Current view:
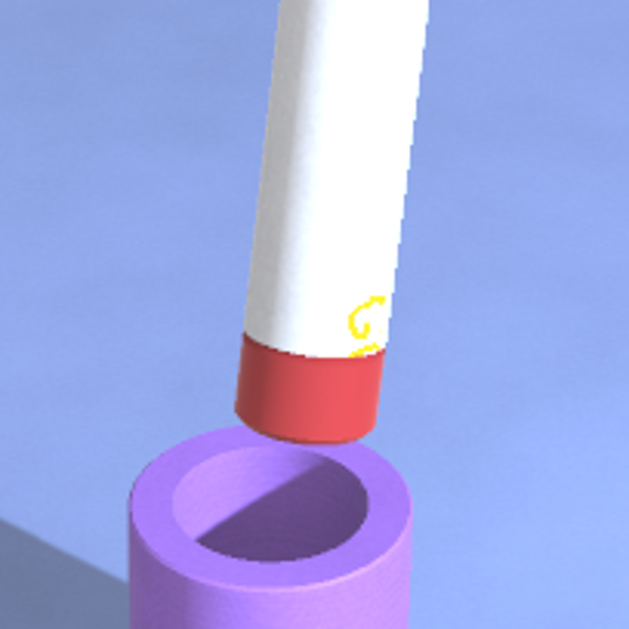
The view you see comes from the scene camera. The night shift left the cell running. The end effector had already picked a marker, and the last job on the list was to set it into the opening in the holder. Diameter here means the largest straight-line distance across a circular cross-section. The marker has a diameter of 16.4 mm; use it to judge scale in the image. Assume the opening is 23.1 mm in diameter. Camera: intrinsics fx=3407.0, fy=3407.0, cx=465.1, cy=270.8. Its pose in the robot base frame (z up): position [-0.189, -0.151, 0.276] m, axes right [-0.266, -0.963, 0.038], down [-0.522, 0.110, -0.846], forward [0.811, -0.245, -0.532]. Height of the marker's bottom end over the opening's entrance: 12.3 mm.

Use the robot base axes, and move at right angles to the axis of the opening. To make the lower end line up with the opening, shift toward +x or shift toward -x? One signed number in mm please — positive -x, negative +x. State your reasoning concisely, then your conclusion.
Move to the right ≈ -3.7 mm, along [-0.23, -0.97, 0.00]
Move away from the viewer ≈ 1.5 mm, along [0.97, -0.23, 0.00]
x: -3.7 × -0.23 + 1.5 × 0.97 = 2.3 mm
=> -2.3
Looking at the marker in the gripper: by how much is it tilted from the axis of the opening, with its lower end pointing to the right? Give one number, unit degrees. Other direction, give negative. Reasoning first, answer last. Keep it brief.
Lower end at [304, 423]
30 mm back along its center line: [333, 173]
If it were straight, that would be at [307, 199]
The difference has a component of 26.4 px to the right
At about 8.99 px/mm, that's 26.4 / 8.99 = 2.9 mm
Its top leans asin(2.9 / 30) = 6° that way, so its lower end points to the left
=> -6
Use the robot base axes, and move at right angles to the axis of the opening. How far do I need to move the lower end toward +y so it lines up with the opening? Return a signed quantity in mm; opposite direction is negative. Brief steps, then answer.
Move to the right ≈ -3.7 mm, along [-0.23, -0.97, 0.00]
Move away from the viewer ≈ 1.5 mm, along [0.97, -0.23, 0.00]
y: -3.7 × -0.97 + 1.5 × -0.23 = 3.2 mm
=> 3.2
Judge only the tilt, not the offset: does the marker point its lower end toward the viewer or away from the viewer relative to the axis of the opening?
toward
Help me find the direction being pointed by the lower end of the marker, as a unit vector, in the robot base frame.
[-0.23, 0.16, -0.96]
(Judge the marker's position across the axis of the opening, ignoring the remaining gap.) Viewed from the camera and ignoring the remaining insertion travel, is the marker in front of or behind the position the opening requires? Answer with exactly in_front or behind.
in_front
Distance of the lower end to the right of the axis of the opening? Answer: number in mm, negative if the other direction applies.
3.7
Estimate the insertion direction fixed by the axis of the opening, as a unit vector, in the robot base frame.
[0.00, 0.00, -1.00]
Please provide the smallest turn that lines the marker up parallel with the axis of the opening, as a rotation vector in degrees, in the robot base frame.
[-9, -13, 0]
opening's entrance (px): [270, 502]
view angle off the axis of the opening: 54 degrees
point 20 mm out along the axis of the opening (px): [272, 360]
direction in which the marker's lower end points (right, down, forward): [-0.13, 0.95, 0.29]
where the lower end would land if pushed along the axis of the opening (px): [302, 510]
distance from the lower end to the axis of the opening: 4.0 mm
